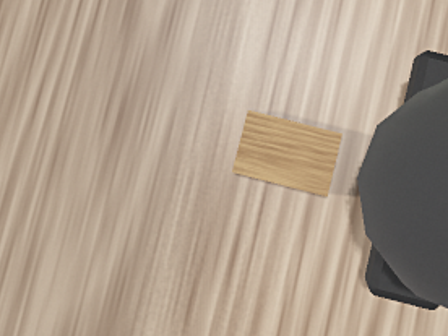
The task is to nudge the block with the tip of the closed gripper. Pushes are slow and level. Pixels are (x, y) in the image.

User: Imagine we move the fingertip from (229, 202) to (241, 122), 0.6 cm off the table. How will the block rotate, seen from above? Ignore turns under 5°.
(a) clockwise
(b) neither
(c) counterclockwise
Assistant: a
